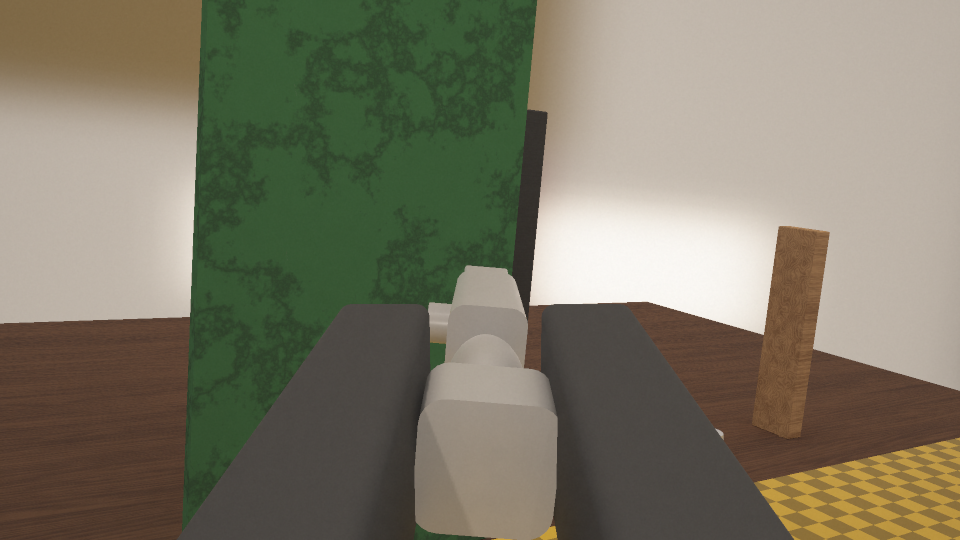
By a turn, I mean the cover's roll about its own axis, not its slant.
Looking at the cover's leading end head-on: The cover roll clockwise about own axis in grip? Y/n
no
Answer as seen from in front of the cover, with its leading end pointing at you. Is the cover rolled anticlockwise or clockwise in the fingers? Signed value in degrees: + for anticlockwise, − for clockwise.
+5
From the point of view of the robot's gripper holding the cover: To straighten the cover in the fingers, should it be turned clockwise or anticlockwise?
anticlockwise
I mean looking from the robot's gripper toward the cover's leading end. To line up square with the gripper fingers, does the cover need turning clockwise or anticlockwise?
anticlockwise
